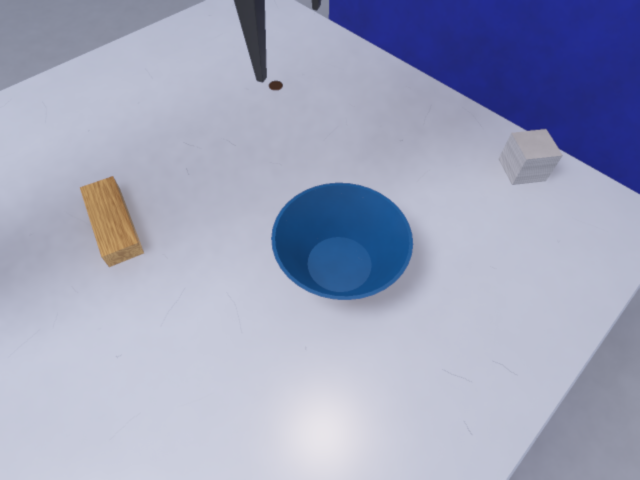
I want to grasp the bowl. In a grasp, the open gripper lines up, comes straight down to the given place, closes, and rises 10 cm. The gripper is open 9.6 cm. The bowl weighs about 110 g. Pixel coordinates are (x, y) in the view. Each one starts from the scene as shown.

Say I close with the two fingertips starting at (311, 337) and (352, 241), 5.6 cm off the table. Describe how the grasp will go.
The fingers miss it, and close on air.

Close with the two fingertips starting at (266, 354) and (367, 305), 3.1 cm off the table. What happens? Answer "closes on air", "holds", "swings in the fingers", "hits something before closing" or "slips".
hits something before closing

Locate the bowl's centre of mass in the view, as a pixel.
(340, 253)
